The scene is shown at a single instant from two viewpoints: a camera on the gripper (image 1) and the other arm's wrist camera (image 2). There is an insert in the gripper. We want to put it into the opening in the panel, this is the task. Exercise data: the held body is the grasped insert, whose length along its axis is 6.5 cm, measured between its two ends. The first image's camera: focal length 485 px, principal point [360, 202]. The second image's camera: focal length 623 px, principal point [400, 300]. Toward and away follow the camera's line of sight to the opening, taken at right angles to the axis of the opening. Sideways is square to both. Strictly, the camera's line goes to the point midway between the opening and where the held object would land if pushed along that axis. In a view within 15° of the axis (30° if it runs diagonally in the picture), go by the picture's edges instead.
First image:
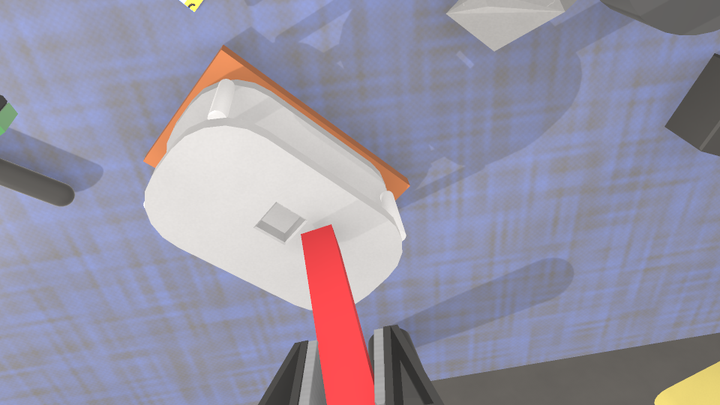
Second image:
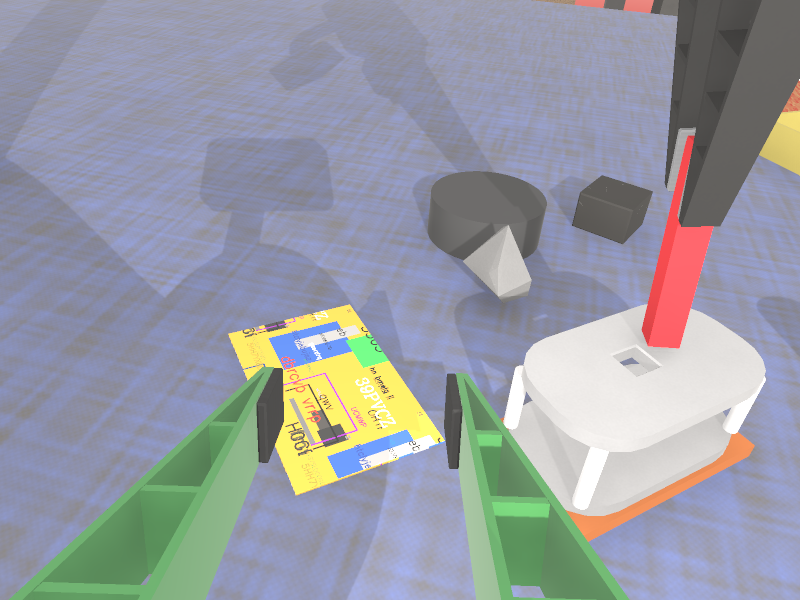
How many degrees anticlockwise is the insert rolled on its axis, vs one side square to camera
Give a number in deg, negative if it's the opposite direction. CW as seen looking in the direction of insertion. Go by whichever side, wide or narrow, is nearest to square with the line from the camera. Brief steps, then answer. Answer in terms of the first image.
Across its tip, its midline runs from [305, 246] to [335, 236]
Square to the camera, that would run from [305, 245] to [336, 238]
So it's rolled about 7° anticlockwise
Answer: 7
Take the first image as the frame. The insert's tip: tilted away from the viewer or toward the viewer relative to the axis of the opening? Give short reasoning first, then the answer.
Tip at [320, 241]
50 mm back along its center line: [347, 367]
If it were straight, that would be at [332, 381]
The difference has a component of 12.7 px toward the viewer
At about 2.87 px/mm, that's 12.7 / 2.87 = 4.4 mm
Its tail end leans asin(4.4 / 50) = 5° that way, so its tip points away from the viewer
Answer: Away
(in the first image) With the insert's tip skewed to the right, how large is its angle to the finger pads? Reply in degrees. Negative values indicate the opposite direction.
-11
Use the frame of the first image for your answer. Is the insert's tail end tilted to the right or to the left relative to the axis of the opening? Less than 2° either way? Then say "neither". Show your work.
Tip at [320, 241]
50 mm back along its center line: [347, 367]
If it were straight, that would be at [332, 381]
The difference has a component of 14.9 px to the right
At about 4.54 px/mm, that's 14.9 / 4.54 = 3.3 mm
Its tail end leans asin(3.3 / 50) = 4° that way, so its tip points to the left
Answer: Right
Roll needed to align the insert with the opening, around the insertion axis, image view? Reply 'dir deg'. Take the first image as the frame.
ccw 35
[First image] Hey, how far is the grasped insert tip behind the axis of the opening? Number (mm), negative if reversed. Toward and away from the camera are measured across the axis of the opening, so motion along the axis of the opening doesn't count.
5.7
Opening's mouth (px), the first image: [280, 224]
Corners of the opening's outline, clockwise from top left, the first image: [276, 203], [305, 221], [284, 243], [255, 227]
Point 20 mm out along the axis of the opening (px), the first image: [279, 268]
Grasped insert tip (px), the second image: [660, 338]
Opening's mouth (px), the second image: [636, 359]
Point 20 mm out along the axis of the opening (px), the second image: [655, 309]
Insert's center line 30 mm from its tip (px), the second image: [681, 256]
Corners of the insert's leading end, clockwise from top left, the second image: [641, 329], [671, 331], [679, 348], [647, 346]
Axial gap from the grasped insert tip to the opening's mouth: 2.0 mm
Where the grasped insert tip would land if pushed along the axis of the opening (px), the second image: [658, 343]
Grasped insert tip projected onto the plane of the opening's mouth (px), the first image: [320, 237]
